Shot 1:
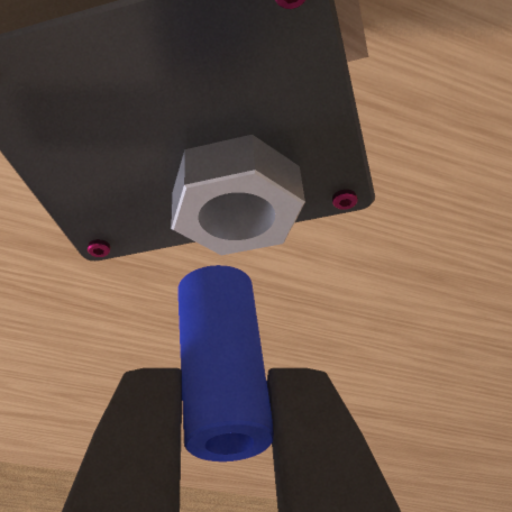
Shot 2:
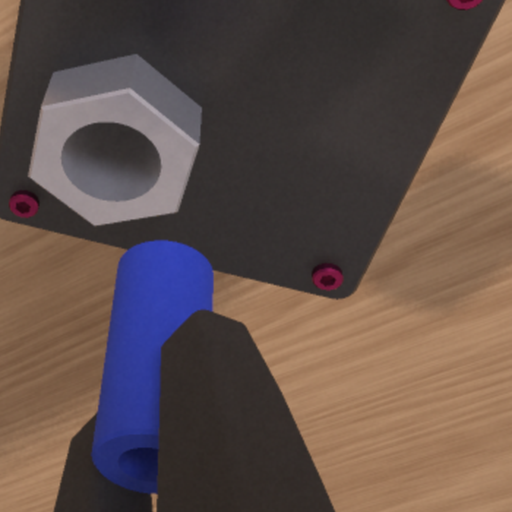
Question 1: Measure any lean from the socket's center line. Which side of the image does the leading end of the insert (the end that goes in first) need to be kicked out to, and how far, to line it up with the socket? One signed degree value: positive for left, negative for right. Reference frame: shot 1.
-3°
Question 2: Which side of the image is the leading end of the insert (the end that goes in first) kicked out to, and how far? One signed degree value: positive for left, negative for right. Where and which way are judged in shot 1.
3°
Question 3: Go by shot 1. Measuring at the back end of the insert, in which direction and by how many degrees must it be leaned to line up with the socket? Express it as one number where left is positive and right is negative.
+3°
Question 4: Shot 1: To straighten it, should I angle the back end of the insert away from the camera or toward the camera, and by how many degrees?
Away from the camera, 3 degrees
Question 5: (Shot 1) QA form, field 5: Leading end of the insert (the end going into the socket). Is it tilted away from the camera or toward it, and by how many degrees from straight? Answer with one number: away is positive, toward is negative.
3°
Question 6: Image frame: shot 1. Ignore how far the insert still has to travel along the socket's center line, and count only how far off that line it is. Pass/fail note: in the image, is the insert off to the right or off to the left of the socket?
Off to the left
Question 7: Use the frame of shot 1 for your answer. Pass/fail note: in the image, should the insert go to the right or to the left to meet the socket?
To the right
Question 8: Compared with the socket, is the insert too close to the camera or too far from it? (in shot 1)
Too close
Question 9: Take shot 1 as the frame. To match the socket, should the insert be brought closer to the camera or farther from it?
Farther
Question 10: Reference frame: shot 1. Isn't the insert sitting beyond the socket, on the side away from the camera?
No
